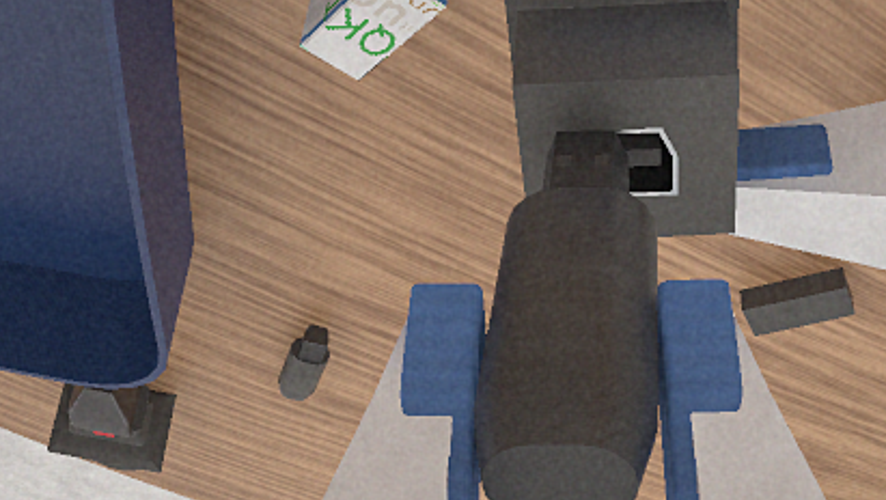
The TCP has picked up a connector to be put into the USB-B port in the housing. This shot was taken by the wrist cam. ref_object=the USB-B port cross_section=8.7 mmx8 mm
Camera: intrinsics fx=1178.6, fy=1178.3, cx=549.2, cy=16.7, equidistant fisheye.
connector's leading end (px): [587, 161]
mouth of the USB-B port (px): [629, 163]
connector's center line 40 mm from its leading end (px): [562, 455]
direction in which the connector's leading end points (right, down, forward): [0.07, -0.42, 0.90]
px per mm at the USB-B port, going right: 9.9
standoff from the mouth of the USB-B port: 1.9 mm
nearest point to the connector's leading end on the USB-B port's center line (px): [630, 176]
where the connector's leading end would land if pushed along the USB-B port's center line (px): [587, 148]
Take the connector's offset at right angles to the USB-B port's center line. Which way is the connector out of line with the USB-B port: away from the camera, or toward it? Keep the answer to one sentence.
It is out of line toward the camera.
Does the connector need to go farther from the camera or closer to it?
Farther from the camera, by 2.1 mm.
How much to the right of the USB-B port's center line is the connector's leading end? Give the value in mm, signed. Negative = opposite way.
-4.2
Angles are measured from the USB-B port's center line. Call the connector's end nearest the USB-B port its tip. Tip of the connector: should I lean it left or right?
Left.
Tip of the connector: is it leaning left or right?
Right.
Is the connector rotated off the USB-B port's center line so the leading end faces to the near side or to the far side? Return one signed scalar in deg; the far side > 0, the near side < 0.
8.7
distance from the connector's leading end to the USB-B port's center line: 4.7 mm
